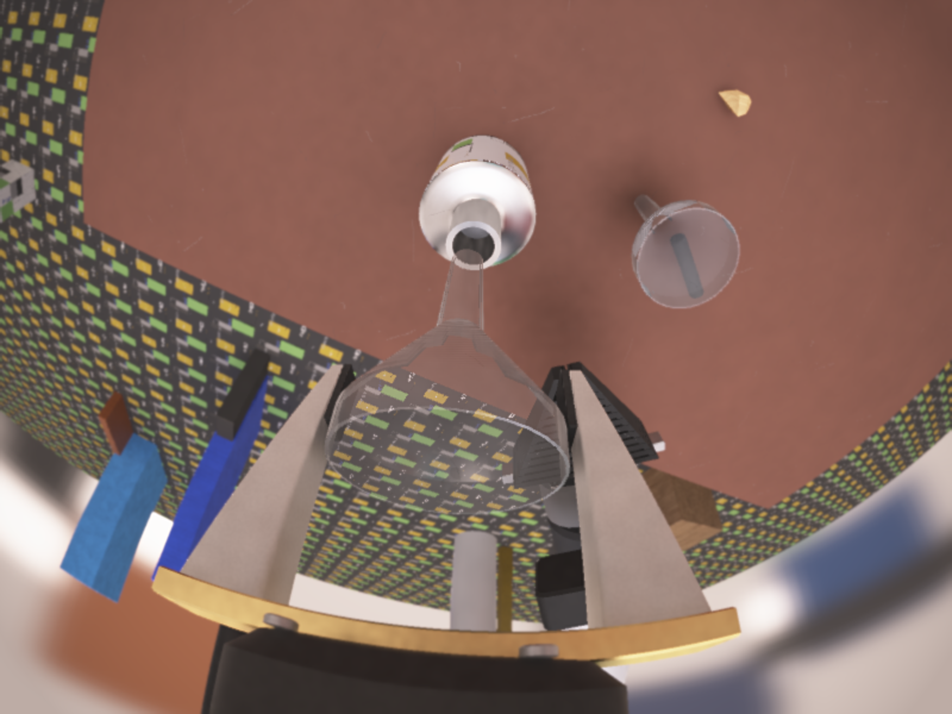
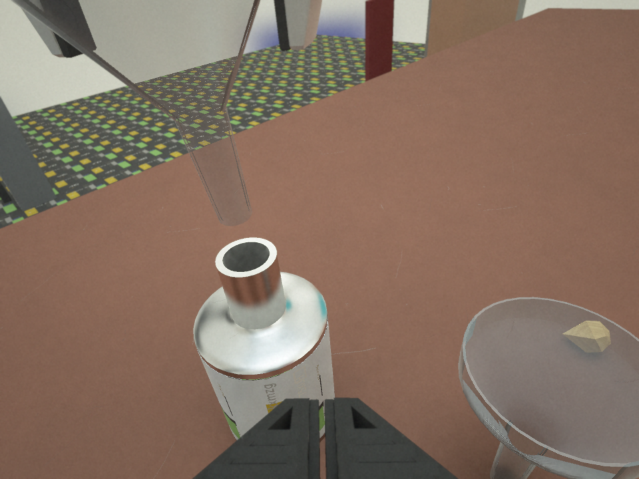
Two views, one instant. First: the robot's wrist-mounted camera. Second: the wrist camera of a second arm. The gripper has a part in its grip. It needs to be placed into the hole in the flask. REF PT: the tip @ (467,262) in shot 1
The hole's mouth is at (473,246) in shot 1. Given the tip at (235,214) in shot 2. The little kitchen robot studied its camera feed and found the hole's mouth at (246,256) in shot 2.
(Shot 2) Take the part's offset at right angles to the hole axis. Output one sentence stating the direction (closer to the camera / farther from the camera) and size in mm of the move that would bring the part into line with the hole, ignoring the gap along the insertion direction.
Move it 2.1 mm closer to the camera.
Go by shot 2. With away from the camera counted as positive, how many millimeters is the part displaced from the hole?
2.1 mm
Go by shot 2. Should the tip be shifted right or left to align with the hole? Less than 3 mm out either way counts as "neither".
neither
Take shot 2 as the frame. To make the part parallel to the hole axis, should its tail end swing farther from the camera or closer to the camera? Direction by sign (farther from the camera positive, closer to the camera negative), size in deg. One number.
6
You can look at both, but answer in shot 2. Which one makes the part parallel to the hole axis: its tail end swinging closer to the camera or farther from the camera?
farther
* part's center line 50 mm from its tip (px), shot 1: (455,370)
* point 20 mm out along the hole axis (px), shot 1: (470,270)
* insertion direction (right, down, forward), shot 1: [0.03, -0.67, 0.74]
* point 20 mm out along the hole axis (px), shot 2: (234,209)
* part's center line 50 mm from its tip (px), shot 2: (183,62)
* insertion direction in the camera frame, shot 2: [0.08, 0.80, 0.60]
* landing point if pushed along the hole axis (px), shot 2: (244,253)
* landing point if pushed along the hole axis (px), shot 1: (470,242)
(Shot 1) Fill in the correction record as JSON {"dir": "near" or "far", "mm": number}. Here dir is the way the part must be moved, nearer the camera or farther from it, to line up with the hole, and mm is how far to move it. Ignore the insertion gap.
{"dir": "far", "mm": 1.4}
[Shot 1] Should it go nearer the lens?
No
